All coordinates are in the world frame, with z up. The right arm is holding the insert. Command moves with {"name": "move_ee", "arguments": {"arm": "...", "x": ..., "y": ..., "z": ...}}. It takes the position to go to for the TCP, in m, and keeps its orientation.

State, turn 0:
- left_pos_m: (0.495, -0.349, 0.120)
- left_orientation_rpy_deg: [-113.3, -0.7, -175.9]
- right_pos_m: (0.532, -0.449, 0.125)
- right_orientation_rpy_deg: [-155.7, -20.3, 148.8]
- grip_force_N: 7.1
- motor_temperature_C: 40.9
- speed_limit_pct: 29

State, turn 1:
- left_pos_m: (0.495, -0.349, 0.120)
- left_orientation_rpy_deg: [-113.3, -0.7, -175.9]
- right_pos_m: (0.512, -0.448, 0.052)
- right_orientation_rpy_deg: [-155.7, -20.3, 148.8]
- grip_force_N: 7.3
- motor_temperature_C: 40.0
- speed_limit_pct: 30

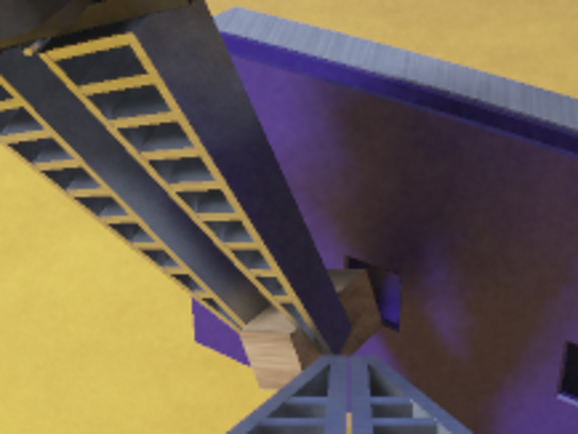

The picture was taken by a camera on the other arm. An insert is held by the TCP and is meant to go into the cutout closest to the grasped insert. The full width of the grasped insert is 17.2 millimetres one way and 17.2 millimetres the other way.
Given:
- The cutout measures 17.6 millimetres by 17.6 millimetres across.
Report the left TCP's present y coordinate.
-0.349 m

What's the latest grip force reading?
7.3 N
